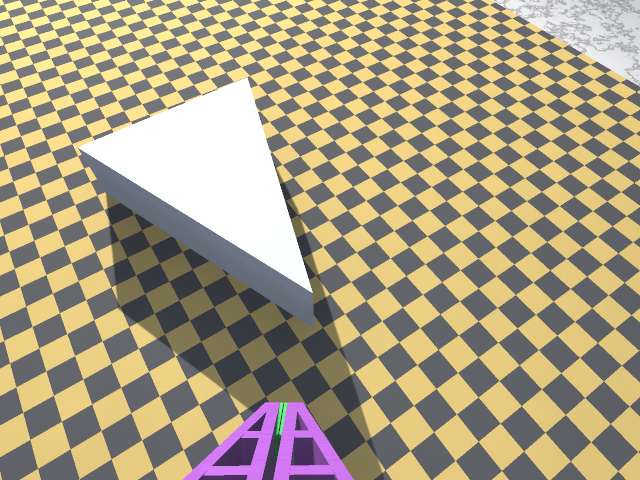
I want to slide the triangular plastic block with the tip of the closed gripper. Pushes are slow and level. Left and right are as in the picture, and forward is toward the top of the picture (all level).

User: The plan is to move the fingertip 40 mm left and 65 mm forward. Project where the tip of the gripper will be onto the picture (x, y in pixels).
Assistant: (181, 228)

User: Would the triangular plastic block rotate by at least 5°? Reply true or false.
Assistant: false

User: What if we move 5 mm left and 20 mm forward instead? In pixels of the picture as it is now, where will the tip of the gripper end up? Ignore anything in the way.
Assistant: (269, 345)

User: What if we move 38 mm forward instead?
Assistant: (289, 294)
